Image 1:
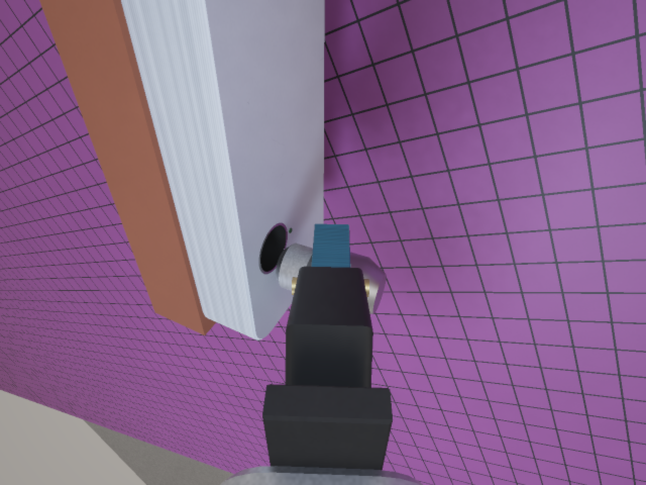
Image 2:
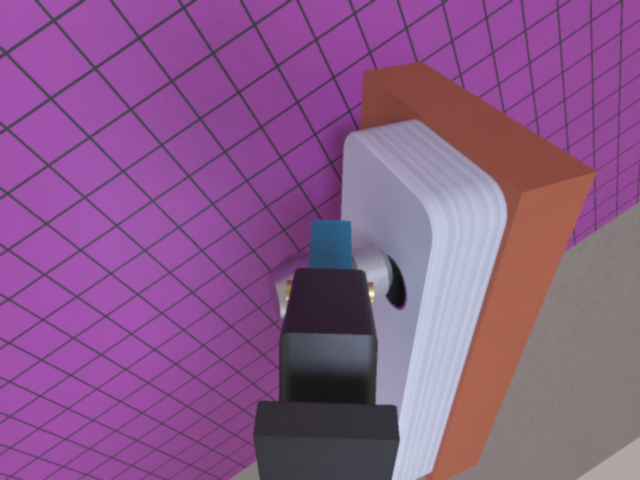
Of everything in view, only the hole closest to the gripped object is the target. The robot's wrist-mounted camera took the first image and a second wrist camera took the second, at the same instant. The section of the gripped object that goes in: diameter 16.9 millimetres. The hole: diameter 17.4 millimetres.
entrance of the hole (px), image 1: (273,248)
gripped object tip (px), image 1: (283,263)
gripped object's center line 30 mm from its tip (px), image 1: (361,287)
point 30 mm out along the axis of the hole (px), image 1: (350,275)
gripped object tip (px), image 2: (384,268)
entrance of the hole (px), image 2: (391,282)
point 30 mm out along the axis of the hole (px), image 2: (307,308)
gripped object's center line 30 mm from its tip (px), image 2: (295,290)
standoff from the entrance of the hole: 3 mm
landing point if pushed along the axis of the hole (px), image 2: (392,265)
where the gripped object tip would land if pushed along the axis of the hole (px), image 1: (276,260)
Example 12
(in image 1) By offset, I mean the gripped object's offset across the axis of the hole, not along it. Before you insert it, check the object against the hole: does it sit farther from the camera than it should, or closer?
Farther
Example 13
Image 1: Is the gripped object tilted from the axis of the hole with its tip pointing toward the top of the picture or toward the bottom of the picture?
down
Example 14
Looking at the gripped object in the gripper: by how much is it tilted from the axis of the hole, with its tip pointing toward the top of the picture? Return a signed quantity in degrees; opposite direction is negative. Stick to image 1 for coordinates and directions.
-2
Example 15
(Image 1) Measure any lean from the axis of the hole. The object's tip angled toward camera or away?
toward
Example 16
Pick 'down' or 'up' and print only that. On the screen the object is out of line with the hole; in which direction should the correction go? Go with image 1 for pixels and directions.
up
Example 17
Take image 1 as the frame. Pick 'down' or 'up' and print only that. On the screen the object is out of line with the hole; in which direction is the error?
down
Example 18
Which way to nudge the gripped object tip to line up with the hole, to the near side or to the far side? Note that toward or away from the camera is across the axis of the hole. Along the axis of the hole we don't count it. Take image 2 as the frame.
far side
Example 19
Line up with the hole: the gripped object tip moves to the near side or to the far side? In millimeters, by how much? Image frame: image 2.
far side, 4 mm
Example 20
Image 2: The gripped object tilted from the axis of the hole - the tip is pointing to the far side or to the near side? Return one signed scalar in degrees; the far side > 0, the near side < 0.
-2
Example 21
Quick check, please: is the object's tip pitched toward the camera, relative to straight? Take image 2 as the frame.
Yes
